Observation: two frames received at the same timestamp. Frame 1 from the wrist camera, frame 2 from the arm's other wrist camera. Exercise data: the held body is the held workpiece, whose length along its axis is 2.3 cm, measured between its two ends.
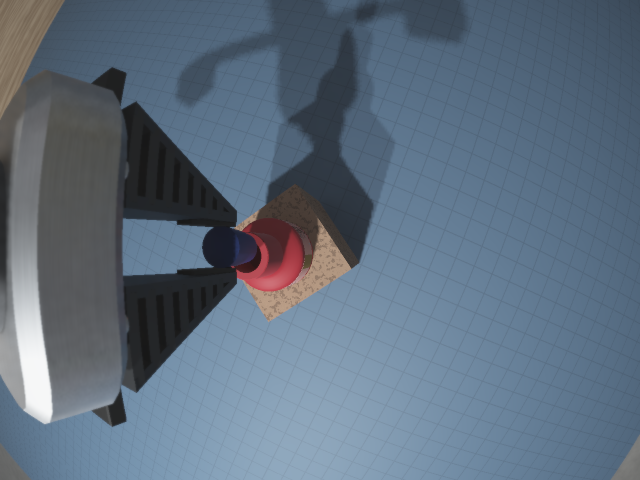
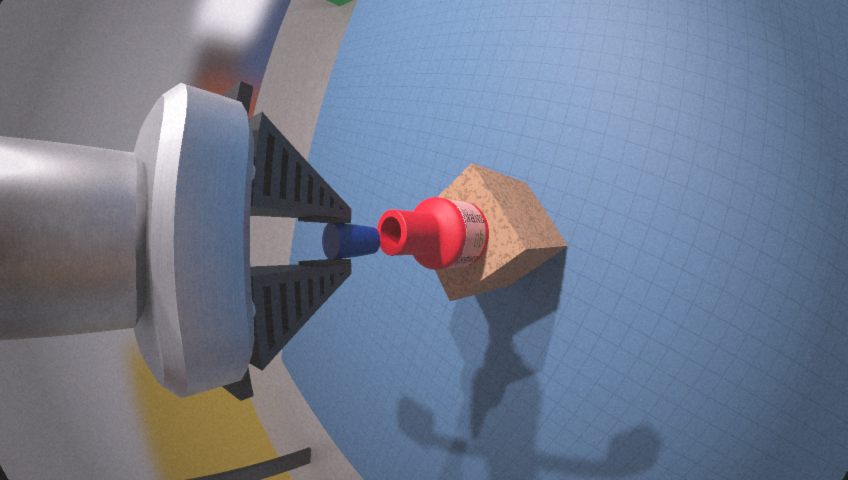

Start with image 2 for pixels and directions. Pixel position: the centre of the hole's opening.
(390, 232)

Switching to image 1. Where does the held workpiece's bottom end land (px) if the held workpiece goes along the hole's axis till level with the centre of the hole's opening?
(251, 247)

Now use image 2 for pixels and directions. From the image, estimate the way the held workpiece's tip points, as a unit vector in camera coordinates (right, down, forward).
[0.68, -0.01, 0.73]

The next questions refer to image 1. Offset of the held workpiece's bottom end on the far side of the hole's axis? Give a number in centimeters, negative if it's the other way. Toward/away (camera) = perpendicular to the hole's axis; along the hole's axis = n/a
-0.29

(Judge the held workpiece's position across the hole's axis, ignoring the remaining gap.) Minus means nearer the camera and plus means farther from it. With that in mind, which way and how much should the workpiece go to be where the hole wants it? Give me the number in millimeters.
+2.9 mm

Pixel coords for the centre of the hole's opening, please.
(245, 256)

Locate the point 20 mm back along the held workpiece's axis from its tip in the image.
(223, 247)

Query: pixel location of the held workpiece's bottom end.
(243, 247)

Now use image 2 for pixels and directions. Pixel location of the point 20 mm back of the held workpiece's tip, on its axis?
(335, 241)

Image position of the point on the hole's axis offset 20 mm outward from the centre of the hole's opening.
(356, 231)

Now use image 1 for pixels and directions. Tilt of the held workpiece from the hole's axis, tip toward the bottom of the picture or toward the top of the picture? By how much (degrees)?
Down, 1°

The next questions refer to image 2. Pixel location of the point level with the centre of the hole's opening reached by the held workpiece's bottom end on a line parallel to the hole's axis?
(386, 240)

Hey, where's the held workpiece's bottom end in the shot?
(372, 240)
